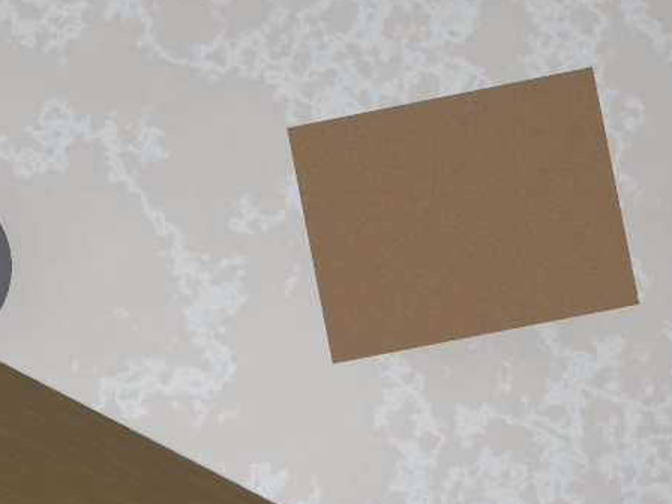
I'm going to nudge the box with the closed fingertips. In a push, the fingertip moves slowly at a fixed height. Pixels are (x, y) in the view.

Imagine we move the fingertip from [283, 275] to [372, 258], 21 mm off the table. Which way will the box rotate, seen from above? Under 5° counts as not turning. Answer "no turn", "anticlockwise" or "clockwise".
no turn
